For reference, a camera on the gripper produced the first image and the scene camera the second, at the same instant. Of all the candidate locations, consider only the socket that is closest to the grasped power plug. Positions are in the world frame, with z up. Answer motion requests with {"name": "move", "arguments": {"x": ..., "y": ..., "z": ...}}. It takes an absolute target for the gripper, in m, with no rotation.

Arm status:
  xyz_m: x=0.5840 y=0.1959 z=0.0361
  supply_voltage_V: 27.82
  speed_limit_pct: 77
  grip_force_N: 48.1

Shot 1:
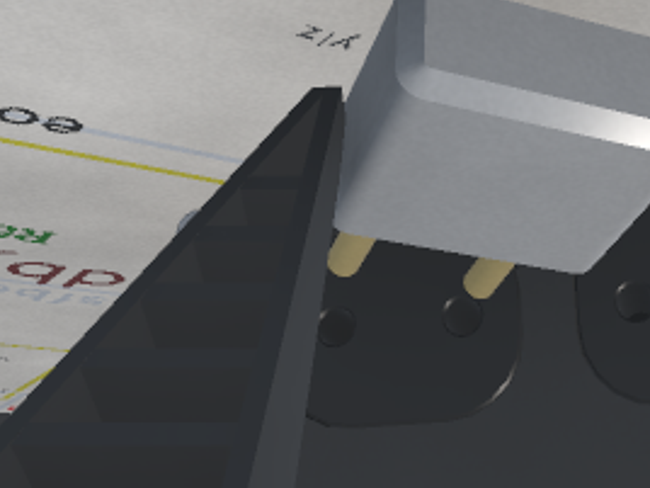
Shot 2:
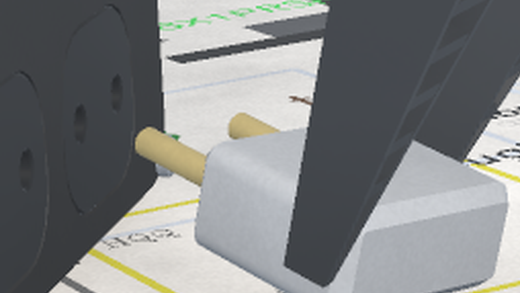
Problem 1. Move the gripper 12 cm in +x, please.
{"name": "move", "arguments": {"x": 0.7040, "y": 0.1959, "z": 0.0361}}
